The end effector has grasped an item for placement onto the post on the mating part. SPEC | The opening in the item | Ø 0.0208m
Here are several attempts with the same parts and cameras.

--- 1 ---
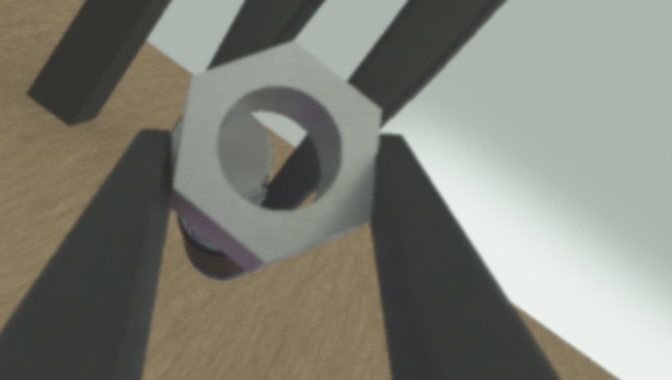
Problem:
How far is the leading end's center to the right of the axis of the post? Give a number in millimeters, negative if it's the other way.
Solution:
8
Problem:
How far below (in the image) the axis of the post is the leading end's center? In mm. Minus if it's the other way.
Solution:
4
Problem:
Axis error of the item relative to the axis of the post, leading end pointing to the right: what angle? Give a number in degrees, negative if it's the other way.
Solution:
-7

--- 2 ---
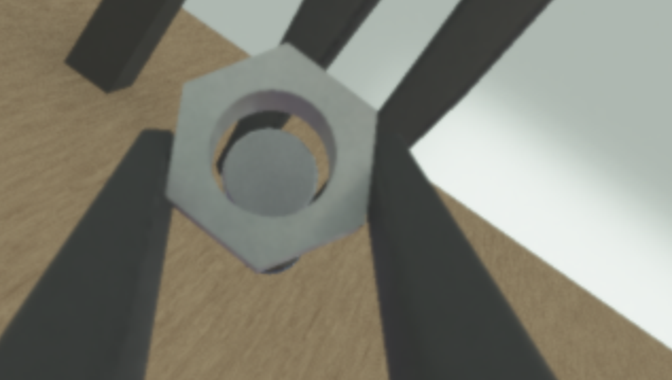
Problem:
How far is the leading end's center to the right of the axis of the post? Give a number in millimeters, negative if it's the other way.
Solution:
0
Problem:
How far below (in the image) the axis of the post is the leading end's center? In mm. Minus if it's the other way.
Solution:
3
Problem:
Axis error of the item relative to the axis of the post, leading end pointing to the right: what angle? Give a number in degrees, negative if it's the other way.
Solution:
-1

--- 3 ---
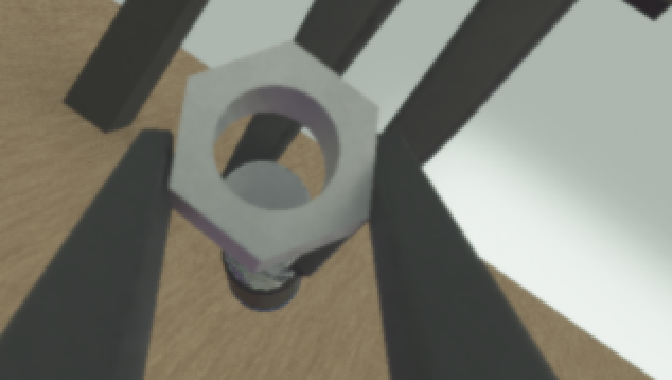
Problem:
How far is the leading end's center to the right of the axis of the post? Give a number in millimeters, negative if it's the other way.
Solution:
1
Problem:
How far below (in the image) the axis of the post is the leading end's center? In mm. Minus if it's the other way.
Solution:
-3
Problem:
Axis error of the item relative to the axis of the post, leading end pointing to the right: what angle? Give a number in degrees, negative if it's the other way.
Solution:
-5

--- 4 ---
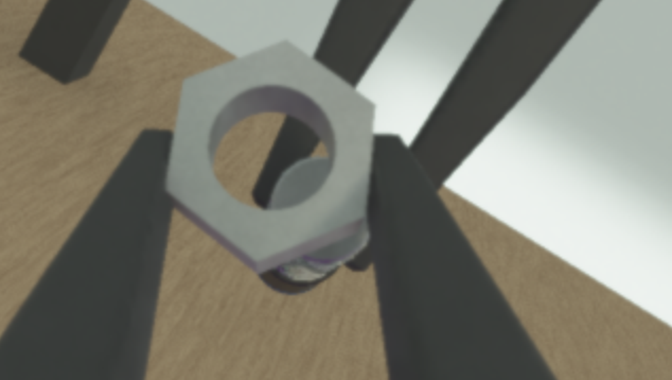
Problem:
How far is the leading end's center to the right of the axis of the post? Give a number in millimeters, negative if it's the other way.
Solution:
-10
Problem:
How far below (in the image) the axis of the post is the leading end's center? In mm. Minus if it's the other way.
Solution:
-6
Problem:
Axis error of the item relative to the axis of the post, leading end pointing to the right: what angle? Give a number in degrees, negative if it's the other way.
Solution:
2

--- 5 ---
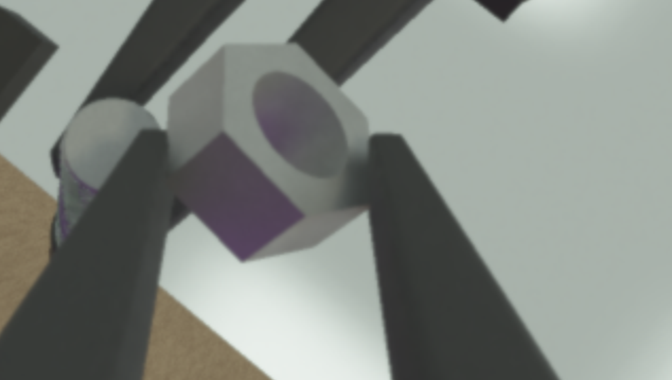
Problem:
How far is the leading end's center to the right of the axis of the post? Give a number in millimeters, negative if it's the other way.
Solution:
23
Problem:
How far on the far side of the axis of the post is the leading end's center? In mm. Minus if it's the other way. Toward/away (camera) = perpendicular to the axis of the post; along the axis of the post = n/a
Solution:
-1
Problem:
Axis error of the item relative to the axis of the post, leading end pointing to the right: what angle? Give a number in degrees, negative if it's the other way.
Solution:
-21

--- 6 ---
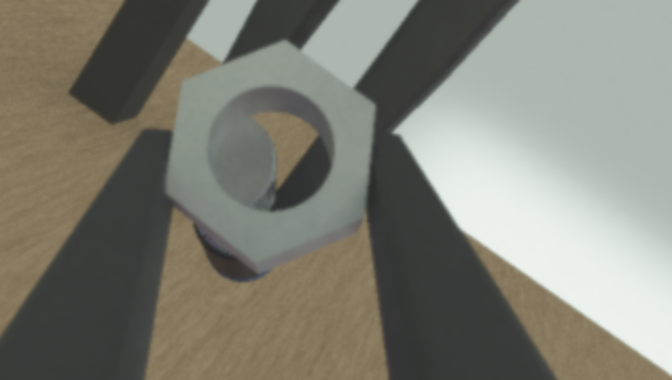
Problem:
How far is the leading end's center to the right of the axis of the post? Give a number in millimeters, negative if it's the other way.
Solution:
9
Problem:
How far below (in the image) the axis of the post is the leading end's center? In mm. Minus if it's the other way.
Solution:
4
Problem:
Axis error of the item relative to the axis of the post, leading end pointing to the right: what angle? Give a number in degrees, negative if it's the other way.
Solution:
1

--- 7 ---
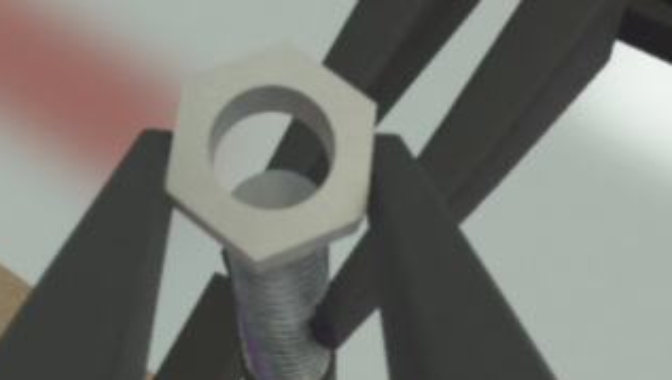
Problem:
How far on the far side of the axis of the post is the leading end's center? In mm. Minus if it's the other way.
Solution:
4
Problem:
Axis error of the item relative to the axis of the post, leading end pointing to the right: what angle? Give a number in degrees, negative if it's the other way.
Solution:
-1

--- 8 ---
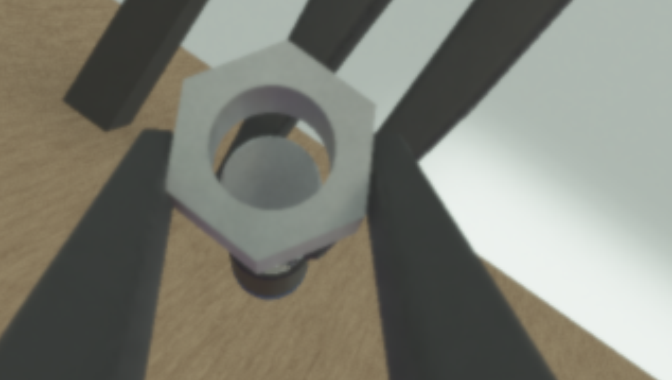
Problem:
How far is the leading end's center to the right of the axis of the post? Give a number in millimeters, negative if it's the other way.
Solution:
0
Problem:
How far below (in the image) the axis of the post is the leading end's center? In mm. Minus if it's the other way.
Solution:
0
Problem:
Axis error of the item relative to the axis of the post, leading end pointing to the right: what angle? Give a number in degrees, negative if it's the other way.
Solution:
0
